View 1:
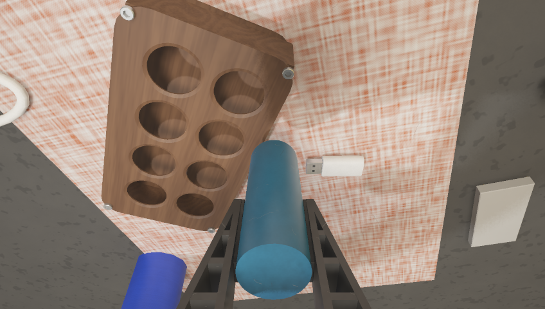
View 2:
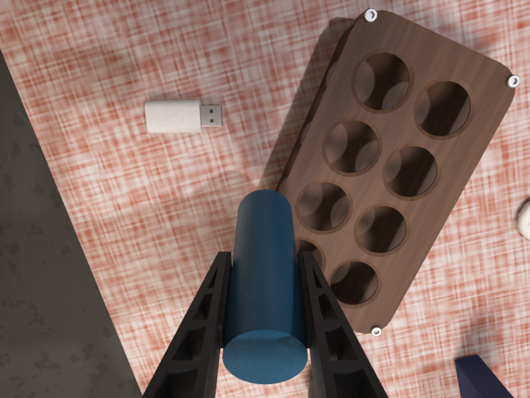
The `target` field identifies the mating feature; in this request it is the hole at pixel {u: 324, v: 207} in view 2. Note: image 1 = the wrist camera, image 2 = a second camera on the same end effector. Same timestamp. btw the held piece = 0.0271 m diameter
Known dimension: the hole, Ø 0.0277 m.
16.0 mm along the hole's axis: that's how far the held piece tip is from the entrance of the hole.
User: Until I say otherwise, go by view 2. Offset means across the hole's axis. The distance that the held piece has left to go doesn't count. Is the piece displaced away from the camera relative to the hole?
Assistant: No
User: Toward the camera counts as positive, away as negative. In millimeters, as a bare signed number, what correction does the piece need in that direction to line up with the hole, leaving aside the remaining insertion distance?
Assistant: -11.5
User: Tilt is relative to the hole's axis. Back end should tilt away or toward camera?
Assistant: toward
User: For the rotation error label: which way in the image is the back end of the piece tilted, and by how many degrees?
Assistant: Left, 5°
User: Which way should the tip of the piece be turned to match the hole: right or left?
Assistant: Left
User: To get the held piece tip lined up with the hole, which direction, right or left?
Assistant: Right
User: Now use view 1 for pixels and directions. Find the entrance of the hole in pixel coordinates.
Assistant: [221, 140]
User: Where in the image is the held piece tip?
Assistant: [273, 161]
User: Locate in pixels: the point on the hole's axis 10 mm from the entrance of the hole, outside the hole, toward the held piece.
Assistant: [218, 151]
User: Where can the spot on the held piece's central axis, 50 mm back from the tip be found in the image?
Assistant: [273, 214]
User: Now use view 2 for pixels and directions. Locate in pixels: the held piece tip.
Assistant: [264, 212]
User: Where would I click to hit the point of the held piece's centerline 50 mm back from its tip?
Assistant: [264, 283]
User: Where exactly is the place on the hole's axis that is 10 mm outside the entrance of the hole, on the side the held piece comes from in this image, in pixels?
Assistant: [327, 212]
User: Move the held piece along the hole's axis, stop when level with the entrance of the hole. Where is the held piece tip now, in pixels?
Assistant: [264, 204]
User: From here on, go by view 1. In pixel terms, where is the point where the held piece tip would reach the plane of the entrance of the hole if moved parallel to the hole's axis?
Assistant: [274, 142]
